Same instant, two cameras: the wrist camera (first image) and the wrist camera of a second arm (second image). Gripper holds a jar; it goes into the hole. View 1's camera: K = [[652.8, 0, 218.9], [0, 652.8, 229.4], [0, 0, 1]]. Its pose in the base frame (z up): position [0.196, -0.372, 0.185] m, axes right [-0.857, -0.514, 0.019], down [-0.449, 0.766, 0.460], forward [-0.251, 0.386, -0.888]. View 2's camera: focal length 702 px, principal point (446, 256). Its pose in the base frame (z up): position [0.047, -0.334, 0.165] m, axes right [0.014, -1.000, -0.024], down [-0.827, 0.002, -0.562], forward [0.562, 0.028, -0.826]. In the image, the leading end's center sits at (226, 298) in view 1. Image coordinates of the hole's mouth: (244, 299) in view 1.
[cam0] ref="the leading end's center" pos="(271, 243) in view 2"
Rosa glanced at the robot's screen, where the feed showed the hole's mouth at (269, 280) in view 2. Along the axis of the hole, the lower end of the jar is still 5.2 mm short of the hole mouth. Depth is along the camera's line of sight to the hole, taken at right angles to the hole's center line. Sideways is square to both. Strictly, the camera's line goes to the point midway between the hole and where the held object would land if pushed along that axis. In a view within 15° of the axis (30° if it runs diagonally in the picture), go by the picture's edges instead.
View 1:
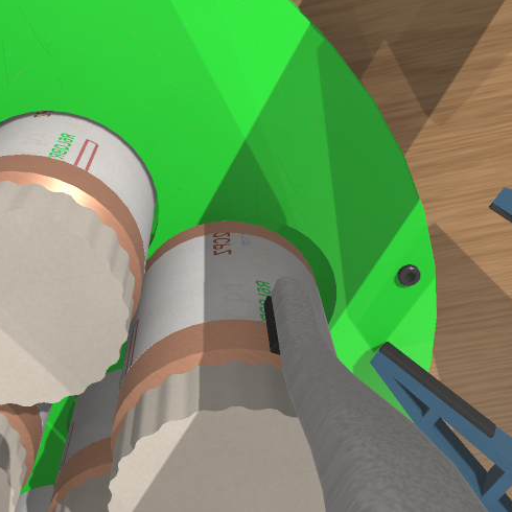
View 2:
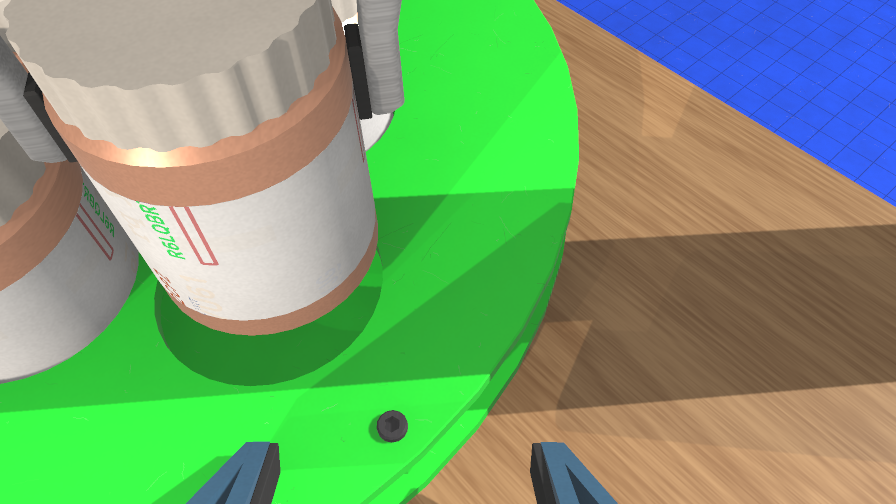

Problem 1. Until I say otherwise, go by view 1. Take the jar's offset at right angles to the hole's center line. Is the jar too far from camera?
No

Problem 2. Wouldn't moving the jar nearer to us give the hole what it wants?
No

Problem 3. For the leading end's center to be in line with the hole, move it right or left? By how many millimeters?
5.2 mm right

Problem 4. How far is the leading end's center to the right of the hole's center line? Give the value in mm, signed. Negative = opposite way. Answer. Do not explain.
-5.2
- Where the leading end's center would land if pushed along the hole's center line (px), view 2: (276, 256)
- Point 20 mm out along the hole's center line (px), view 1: (248, 342)
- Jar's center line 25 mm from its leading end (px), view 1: (229, 354)
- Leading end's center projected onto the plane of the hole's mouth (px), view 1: (225, 288)

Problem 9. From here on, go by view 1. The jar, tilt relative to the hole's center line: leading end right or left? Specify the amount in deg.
0°
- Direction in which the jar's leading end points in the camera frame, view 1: [-0.02, -0.46, 0.89]
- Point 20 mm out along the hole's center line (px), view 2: (247, 229)
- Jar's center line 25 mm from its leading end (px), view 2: (243, 173)

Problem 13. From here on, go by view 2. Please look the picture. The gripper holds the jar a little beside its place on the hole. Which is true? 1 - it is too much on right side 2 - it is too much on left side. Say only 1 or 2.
1
